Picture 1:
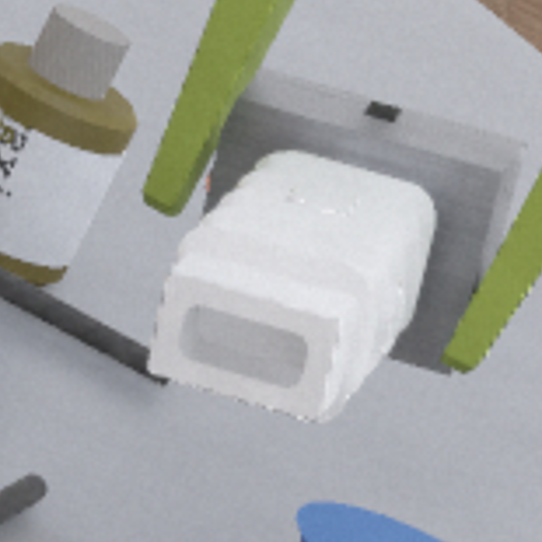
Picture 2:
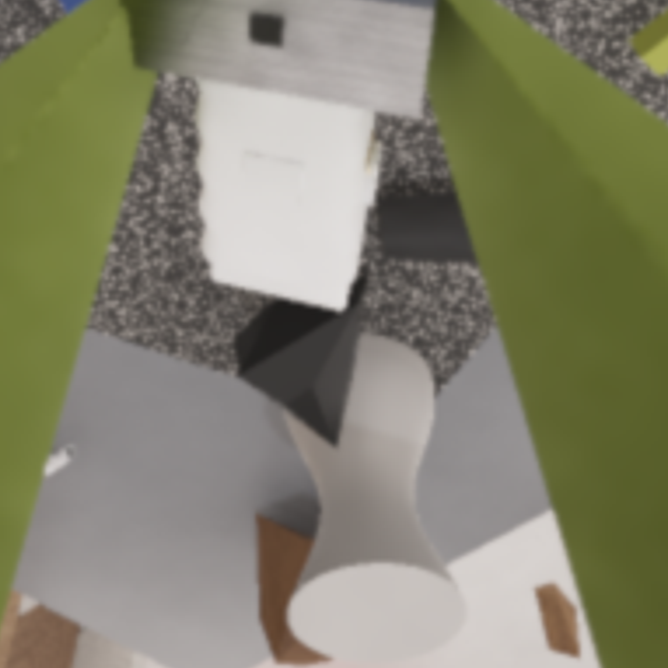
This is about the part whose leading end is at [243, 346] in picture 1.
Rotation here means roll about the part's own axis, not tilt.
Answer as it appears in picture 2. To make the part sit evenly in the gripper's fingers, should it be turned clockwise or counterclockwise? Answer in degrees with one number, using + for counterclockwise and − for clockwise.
13
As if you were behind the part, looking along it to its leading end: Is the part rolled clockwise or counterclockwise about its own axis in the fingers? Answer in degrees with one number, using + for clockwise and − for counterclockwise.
13
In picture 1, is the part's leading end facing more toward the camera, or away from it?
Toward
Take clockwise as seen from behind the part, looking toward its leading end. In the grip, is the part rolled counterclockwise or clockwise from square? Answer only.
Clockwise
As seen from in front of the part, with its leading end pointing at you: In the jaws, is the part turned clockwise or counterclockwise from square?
Counterclockwise
